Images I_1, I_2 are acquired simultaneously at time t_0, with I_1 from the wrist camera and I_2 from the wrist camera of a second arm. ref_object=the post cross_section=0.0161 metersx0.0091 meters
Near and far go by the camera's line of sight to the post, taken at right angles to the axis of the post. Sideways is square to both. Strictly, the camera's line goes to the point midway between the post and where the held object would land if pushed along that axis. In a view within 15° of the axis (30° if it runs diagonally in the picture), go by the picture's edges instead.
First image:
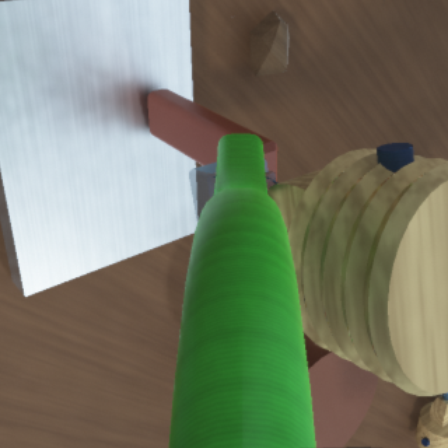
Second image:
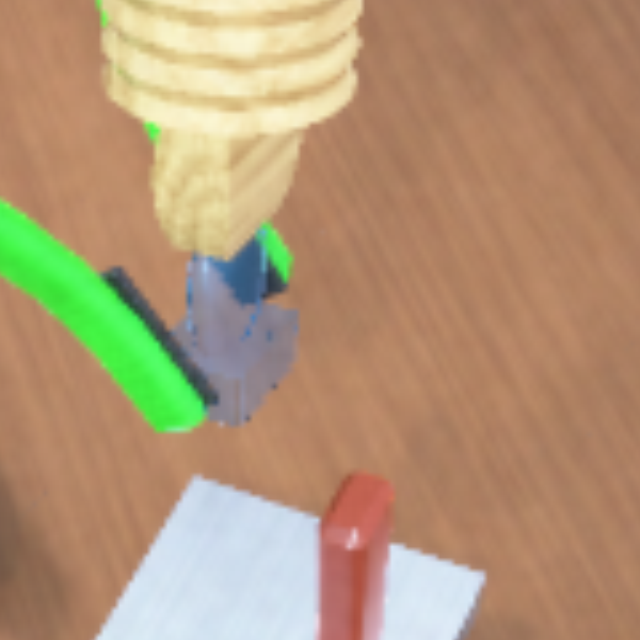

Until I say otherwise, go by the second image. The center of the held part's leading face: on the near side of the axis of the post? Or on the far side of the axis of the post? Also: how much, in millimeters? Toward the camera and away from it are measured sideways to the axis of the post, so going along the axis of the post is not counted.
far side, 13 mm

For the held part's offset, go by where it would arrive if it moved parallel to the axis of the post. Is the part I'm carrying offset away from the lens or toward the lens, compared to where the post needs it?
It's offset away from the lens.

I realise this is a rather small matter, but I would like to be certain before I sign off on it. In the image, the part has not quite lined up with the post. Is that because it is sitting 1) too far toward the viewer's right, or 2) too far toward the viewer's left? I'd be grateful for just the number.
2

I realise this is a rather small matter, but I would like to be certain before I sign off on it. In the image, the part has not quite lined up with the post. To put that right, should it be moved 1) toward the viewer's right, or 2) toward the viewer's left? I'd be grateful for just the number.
1

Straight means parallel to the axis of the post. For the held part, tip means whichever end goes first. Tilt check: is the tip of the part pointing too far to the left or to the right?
left

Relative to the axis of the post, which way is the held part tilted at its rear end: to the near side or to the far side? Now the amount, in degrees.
far side, 14°

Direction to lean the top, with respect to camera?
Toward the camera.
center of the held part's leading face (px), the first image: [224, 208]
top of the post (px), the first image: [269, 172]
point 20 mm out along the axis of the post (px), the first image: [318, 199]
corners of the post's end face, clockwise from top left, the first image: [262, 154], [276, 150], [275, 189], [261, 194]
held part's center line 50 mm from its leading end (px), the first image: [372, 255]
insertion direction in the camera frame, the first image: [-0.64, -0.36, 0.68]
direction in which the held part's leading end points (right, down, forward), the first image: [-0.59, -0.15, 0.79]
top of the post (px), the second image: [356, 501]
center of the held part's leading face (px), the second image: [224, 381]
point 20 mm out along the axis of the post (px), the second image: [360, 414]
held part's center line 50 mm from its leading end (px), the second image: [231, 55]
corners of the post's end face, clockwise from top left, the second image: [356, 471], [383, 480], [356, 532], [328, 522]
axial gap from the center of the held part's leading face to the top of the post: 14 mm
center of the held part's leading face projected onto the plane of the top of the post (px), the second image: [228, 442]
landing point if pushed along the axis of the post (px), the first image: [192, 186]
